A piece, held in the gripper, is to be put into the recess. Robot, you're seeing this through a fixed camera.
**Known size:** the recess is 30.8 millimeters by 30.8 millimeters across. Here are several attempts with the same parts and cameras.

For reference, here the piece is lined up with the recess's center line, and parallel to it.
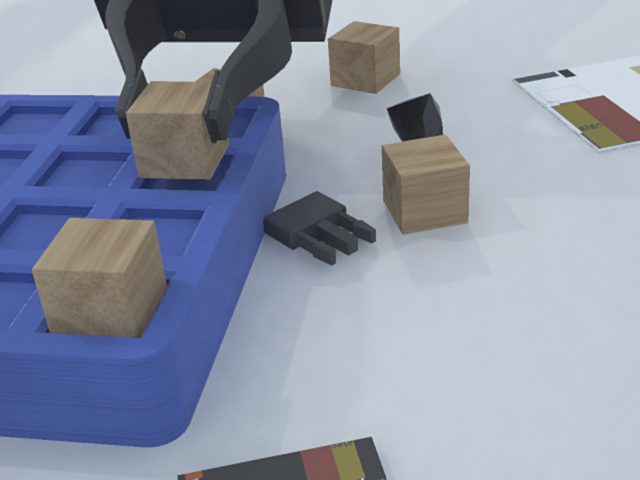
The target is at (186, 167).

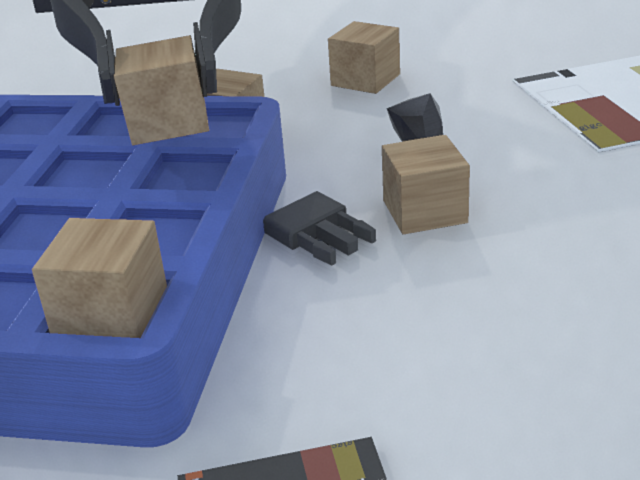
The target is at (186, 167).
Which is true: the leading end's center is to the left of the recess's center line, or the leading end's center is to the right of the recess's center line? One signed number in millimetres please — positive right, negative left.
-3
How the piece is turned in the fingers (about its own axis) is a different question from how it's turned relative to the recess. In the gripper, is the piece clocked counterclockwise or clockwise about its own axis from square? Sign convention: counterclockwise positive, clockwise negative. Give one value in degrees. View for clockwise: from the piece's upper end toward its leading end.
-2
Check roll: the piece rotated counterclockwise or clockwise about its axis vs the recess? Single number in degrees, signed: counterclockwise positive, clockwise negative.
19
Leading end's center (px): (169, 123)
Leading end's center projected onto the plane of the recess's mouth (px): (178, 172)

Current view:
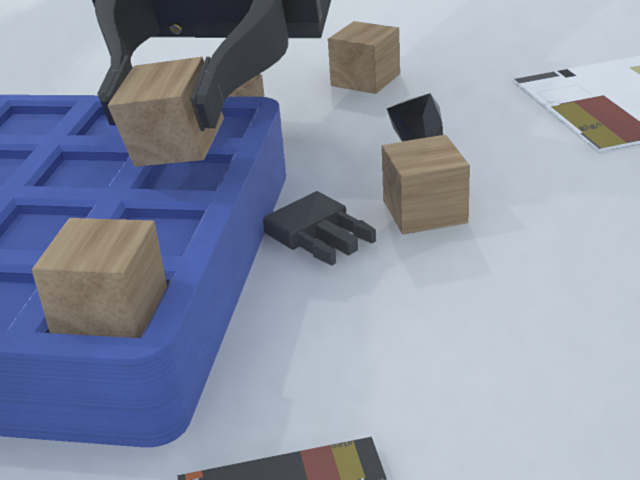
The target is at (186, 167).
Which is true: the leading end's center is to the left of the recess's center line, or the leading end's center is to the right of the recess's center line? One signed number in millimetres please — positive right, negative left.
-1
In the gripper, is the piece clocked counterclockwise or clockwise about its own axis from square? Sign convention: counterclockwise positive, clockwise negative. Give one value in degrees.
0
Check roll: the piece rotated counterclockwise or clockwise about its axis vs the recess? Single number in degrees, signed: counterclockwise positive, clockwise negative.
-2
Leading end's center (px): (180, 142)
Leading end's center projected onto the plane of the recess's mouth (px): (184, 171)

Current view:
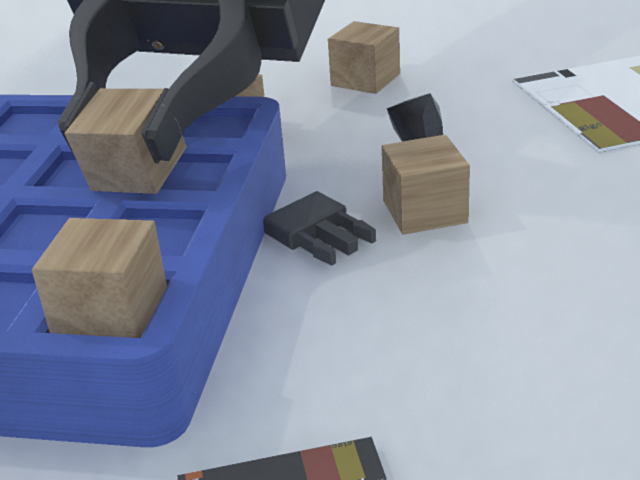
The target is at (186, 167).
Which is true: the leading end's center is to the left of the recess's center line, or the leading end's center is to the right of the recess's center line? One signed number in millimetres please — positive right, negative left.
-18
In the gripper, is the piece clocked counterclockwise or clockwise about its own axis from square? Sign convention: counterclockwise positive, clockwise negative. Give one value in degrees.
0
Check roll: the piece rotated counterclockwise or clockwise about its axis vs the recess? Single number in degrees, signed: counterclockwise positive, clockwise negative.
-9
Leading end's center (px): (139, 169)
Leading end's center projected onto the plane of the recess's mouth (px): (141, 178)

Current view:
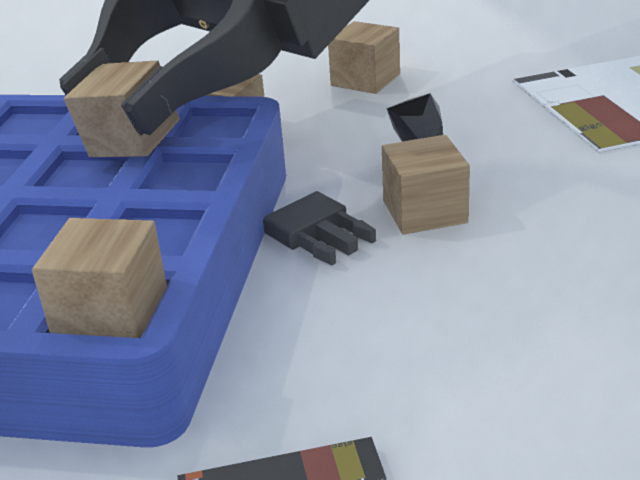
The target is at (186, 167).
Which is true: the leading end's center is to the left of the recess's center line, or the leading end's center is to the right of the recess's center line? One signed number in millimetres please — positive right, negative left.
-18
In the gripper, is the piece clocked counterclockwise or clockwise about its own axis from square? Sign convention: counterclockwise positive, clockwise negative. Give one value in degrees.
20
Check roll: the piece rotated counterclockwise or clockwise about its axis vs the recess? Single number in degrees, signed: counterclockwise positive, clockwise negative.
-11
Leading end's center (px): (135, 138)
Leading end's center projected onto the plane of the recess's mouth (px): (136, 145)

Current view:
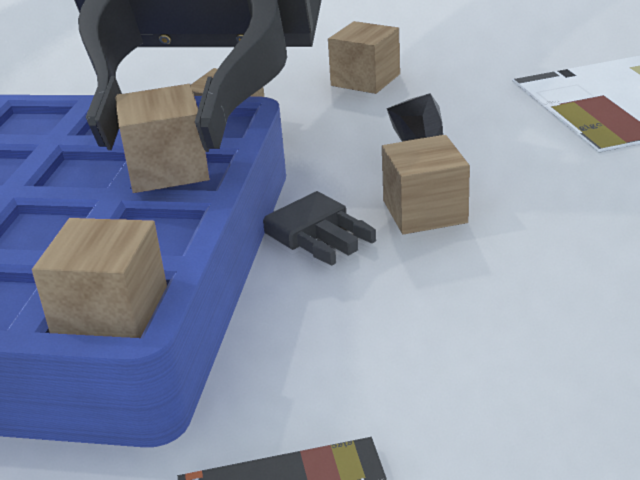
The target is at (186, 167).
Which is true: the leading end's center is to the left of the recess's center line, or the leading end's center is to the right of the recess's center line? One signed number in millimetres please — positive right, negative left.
-7
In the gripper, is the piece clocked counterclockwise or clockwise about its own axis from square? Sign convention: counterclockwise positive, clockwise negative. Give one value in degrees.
23
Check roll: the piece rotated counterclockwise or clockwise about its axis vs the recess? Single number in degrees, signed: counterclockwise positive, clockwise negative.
23
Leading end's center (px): (167, 169)
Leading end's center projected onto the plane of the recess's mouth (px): (169, 179)

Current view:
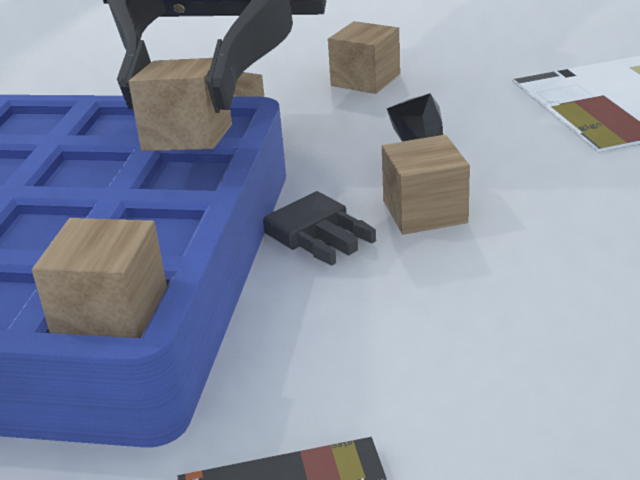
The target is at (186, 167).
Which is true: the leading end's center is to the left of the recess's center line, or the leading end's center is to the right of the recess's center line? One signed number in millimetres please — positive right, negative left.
3
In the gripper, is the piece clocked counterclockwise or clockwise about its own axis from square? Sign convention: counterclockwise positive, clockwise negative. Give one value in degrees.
0
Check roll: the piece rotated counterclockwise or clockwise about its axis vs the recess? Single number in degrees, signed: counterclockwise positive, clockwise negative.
1
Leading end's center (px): (187, 137)
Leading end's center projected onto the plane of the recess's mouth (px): (192, 163)

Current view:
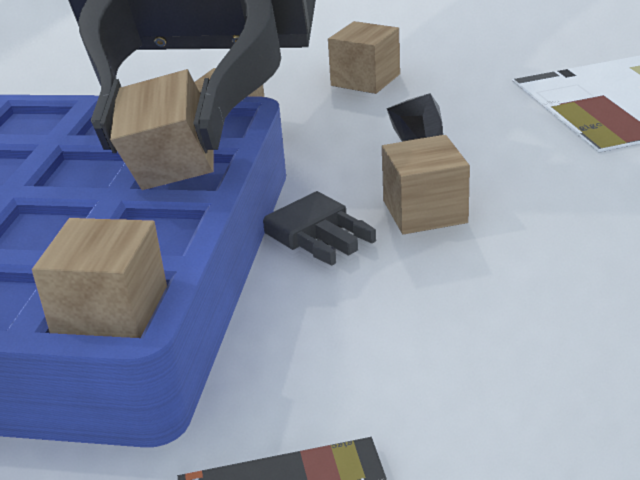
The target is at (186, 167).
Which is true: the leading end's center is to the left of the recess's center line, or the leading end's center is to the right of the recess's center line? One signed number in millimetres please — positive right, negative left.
-2
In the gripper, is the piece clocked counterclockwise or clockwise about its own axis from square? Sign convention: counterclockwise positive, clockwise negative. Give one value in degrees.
10
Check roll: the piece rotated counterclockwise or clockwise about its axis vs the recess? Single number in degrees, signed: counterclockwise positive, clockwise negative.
11
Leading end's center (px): (178, 155)
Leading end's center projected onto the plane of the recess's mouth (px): (181, 173)
